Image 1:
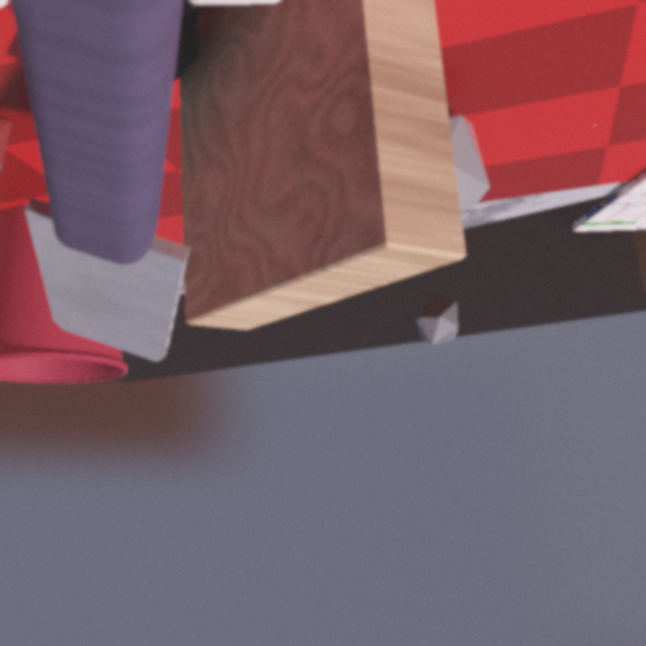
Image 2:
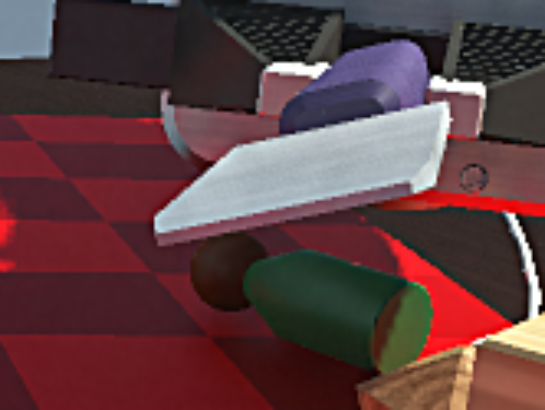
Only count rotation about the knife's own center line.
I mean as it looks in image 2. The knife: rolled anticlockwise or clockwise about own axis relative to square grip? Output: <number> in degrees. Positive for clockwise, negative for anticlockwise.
-19
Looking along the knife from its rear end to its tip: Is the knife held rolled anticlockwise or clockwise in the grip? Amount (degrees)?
19 deg clockwise
